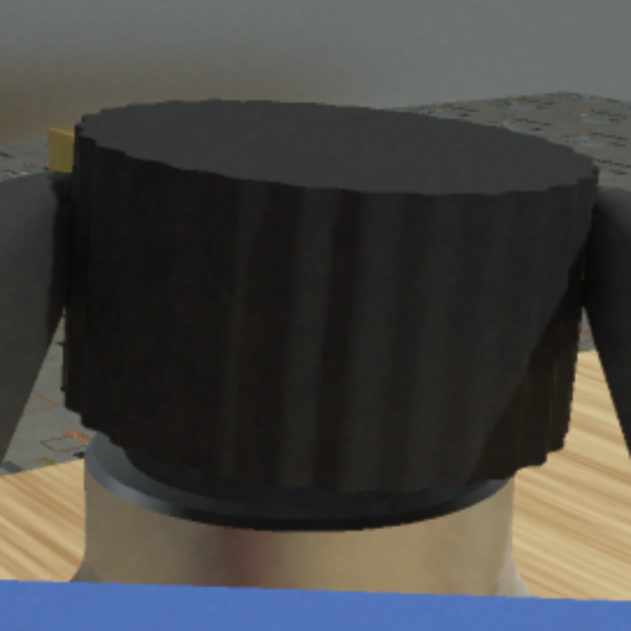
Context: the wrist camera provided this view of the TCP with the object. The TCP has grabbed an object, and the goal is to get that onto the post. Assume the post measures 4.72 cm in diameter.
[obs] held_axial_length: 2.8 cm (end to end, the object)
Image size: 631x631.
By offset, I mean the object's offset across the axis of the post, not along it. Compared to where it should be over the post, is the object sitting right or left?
right
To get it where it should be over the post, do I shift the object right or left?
left
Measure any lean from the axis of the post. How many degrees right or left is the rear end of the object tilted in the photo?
4° right.
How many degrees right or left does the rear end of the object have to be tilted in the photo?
4° left.
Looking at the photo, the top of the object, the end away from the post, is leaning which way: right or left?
right
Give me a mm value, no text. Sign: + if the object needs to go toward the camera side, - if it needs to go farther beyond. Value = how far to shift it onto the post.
-6
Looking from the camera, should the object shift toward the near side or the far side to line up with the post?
Far side
